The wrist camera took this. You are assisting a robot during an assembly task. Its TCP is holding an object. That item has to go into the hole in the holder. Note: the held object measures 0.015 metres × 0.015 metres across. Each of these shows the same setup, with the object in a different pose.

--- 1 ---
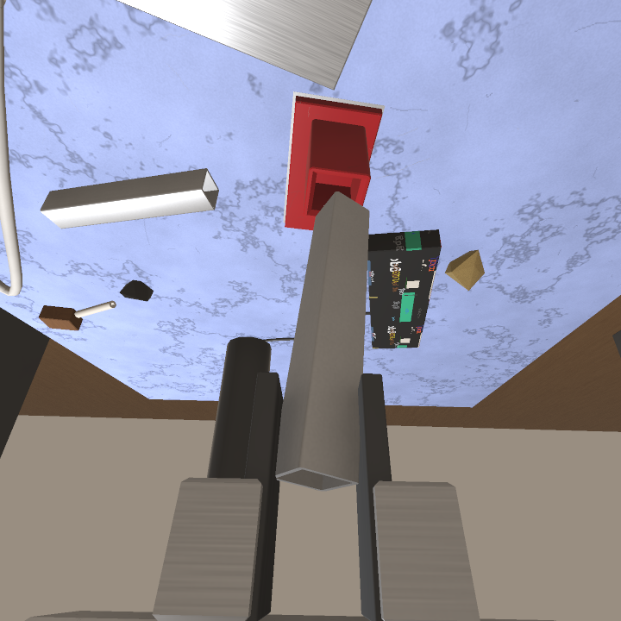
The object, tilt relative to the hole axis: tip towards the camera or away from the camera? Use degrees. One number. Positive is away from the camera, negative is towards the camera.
1
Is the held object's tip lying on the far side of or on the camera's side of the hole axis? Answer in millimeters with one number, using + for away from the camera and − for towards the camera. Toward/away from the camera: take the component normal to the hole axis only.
-0.1
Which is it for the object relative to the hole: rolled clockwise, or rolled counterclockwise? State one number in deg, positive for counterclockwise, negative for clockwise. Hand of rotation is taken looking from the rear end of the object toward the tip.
-24
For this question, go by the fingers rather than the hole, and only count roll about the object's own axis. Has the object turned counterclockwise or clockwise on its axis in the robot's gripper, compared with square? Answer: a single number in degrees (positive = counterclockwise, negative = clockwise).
-32
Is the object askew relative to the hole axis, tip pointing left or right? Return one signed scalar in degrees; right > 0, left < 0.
5
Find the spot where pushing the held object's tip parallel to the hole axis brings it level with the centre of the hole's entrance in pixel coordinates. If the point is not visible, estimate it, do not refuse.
(341, 197)
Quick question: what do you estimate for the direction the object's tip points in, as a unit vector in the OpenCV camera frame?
[0.11, -0.80, 0.60]

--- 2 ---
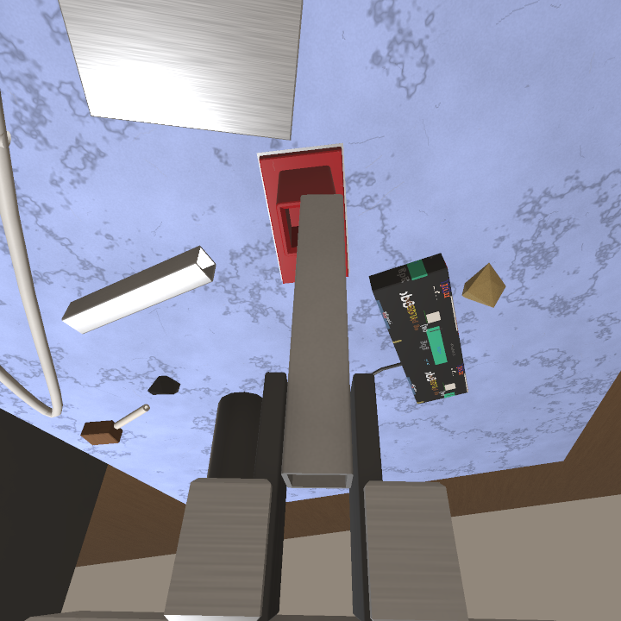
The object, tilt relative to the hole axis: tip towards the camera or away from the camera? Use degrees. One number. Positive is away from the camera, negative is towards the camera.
-14
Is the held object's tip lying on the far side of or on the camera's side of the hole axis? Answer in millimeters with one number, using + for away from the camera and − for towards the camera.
-7.5
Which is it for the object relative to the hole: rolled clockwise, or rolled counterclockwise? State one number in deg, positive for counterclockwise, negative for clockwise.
-3
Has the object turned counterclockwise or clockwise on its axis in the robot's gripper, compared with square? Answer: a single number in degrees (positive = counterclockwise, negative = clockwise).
2
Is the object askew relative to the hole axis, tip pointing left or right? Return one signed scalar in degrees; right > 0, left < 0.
5
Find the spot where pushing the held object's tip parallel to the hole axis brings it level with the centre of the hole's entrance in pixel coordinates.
(321, 208)
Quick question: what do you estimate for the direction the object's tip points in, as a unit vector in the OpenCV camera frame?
[0.02, -0.81, 0.59]

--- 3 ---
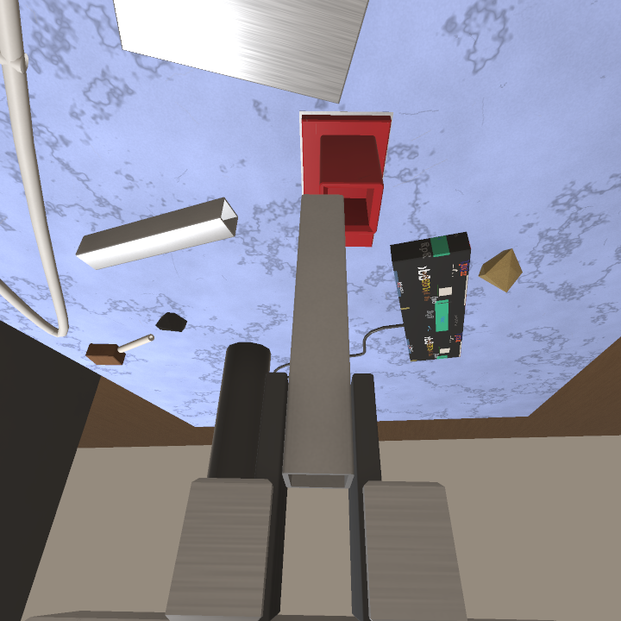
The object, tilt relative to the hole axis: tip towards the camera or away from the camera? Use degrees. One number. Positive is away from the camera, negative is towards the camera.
-3
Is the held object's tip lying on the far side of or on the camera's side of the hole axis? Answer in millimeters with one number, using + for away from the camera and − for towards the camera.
-2.1
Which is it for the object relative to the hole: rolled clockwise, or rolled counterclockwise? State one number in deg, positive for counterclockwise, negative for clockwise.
0
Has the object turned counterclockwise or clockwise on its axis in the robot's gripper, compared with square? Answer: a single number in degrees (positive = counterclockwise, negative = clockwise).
0
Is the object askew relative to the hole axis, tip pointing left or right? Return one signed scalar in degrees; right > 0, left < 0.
0
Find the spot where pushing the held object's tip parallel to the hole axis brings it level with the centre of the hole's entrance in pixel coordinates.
(322, 206)
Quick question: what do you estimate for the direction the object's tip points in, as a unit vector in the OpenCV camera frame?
[0.02, -0.81, 0.59]

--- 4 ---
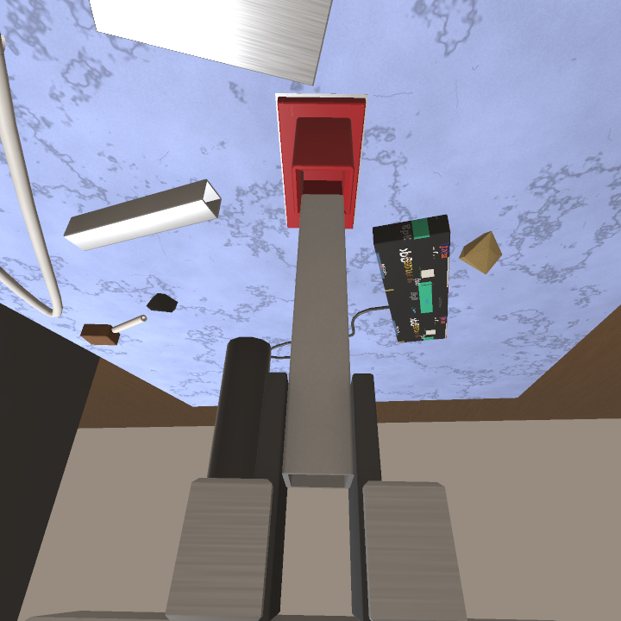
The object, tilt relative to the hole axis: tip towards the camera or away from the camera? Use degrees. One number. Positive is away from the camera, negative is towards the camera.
0
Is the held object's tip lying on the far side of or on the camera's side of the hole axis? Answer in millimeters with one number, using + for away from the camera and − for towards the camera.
0.0
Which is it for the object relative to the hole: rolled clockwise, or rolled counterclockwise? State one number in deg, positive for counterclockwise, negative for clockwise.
0
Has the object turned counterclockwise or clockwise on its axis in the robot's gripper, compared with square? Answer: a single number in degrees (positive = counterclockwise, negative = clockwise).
0
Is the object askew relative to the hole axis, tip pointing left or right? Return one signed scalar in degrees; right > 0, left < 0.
0
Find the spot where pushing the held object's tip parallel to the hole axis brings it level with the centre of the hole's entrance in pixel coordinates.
(322, 192)
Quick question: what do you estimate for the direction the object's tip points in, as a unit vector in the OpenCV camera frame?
[0.02, -0.81, 0.59]
